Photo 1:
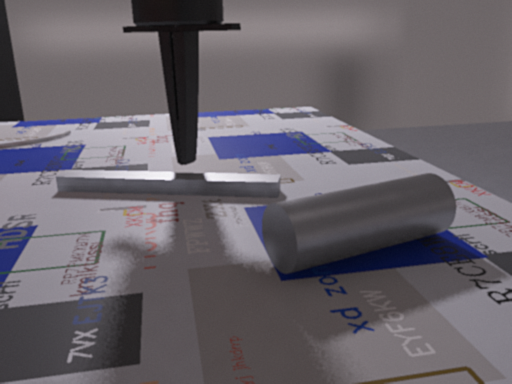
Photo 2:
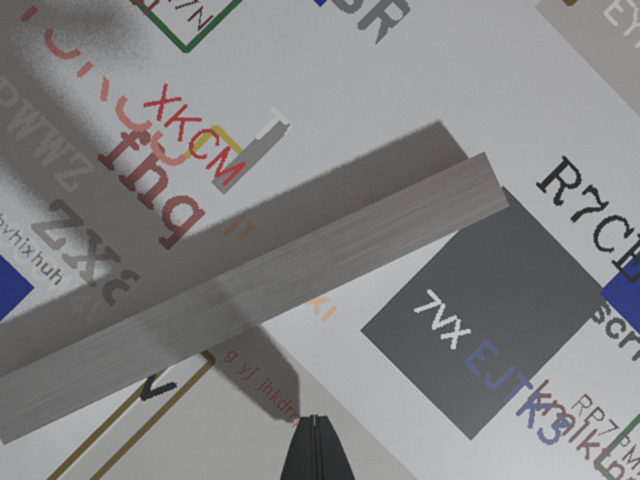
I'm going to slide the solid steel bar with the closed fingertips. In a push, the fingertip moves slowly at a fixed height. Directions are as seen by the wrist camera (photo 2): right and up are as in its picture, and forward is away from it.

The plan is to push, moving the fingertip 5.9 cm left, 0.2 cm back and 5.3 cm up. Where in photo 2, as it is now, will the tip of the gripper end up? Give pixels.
[151, 294]

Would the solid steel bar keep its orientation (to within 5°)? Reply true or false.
false
